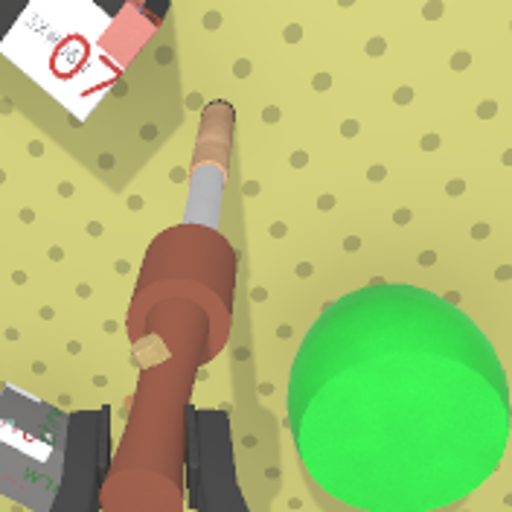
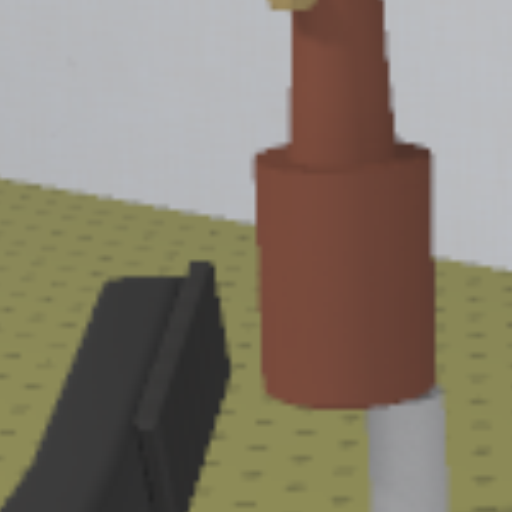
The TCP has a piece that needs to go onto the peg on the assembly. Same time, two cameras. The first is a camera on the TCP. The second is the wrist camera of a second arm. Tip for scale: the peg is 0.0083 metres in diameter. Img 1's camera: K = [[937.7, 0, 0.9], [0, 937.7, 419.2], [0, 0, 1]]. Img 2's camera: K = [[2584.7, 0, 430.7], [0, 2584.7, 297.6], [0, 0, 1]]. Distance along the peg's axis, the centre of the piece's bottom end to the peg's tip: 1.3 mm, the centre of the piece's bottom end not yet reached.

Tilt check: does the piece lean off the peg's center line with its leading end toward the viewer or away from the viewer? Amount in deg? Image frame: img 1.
1.3 deg toward

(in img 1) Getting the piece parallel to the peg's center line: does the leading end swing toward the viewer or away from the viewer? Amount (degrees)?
1.3 deg away

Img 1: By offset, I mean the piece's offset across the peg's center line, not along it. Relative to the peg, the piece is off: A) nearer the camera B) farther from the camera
A
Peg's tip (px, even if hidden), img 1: (189, 290)
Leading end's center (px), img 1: (189, 266)
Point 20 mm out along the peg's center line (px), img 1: (181, 336)
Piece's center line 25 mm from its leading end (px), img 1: (177, 326)
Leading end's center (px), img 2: (349, 385)
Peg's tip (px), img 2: (404, 391)
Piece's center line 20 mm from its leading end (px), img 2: (343, 200)
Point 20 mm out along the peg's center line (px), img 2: (395, 207)
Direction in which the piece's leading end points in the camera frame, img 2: [0.02, 0.97, 0.25]
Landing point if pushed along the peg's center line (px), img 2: (350, 396)
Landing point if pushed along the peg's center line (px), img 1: (189, 263)
